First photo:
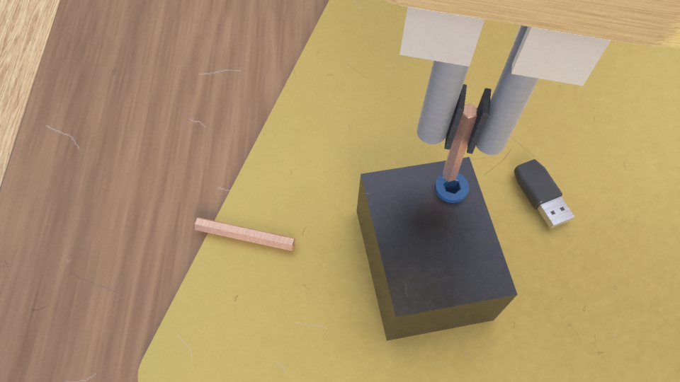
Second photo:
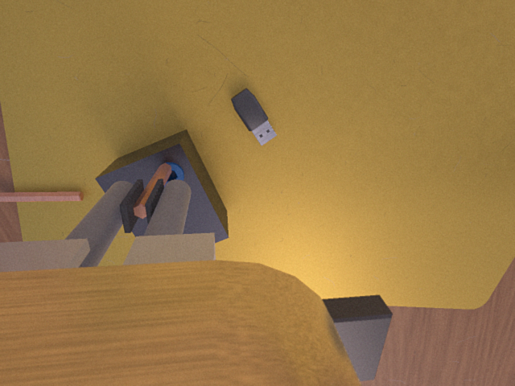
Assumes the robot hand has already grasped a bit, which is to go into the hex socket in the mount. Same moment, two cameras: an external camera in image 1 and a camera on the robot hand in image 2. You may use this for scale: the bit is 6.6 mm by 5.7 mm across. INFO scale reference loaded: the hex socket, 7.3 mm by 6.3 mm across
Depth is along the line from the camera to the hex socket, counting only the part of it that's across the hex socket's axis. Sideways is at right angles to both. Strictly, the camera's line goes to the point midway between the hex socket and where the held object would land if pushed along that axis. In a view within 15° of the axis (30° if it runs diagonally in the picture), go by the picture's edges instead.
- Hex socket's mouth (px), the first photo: (452, 185)
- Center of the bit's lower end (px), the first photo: (449, 175)
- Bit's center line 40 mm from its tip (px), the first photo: (465, 122)
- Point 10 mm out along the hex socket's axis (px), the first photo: (457, 173)
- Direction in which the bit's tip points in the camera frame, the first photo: [0.01, 0.47, 0.88]
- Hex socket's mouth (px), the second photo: (170, 176)
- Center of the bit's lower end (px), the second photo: (165, 168)
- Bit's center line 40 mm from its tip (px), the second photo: (145, 202)
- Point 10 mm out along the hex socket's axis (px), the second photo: (167, 183)
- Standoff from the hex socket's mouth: 0 mm
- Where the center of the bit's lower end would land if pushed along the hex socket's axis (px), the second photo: (166, 168)
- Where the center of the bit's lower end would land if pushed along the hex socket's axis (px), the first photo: (449, 175)
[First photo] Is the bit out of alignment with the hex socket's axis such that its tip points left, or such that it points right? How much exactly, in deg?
Right, 2°
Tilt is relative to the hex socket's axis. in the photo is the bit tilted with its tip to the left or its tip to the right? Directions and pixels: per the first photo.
right
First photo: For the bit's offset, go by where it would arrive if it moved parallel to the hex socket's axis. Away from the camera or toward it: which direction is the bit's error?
Away from the camera.
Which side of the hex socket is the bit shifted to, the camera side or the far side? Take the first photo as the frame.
The far side, 4 mm.
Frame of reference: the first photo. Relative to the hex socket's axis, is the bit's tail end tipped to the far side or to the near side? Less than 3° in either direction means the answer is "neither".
neither
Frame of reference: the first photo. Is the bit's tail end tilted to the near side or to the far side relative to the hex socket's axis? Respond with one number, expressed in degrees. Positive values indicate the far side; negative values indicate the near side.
-1
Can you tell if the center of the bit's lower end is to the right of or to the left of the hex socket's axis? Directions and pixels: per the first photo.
Left
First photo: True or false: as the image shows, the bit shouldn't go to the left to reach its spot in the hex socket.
True
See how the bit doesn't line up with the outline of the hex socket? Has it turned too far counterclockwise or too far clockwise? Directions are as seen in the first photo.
clockwise
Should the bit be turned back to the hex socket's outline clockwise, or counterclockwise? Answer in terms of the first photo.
counterclockwise
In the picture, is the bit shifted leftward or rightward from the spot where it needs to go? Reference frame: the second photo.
It's shifted leftward.
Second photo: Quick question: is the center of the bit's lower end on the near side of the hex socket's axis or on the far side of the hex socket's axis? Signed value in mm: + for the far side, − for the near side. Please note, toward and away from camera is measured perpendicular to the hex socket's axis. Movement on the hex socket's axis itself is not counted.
-3
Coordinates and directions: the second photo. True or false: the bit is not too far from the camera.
True
